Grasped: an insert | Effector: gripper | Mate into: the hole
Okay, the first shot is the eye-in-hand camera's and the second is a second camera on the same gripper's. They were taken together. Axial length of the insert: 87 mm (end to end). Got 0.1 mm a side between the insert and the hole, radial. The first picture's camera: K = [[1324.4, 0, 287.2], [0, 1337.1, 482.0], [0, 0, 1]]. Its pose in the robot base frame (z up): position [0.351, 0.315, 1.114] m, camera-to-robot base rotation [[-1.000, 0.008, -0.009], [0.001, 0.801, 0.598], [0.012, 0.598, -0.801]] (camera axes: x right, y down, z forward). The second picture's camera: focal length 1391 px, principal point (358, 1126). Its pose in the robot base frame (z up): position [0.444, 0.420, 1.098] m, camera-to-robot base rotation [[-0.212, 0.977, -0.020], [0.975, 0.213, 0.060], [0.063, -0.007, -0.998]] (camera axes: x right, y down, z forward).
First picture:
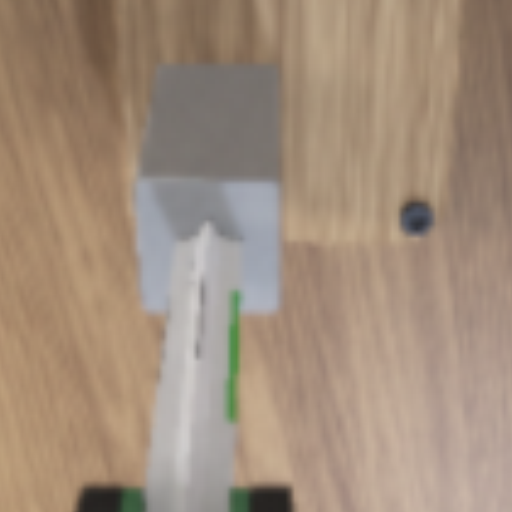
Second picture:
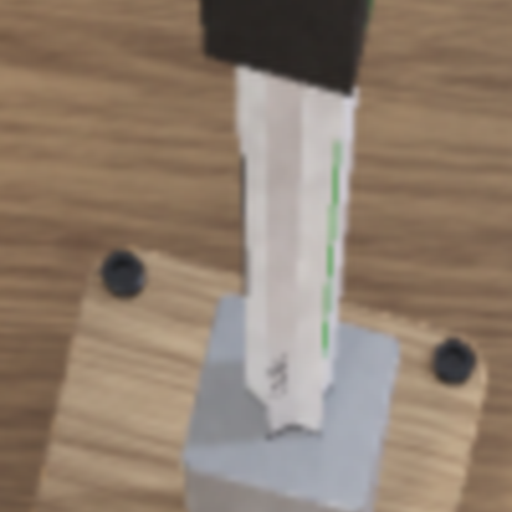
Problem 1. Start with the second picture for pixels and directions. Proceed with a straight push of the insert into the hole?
Yes. It's lined up and straight, so guide it straight in.
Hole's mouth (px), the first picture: (209, 249)
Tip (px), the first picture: (209, 249)
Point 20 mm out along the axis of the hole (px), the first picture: (203, 318)
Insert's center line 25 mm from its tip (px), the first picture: (202, 337)
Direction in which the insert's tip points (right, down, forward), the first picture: [-0.01, -0.60, 0.80]
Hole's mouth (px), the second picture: (291, 400)
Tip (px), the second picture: (290, 400)
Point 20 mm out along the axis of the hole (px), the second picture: (294, 295)
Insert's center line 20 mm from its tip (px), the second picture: (293, 294)
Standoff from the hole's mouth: 0 mm
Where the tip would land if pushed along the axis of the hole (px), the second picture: (290, 400)
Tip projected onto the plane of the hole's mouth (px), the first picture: (209, 249)
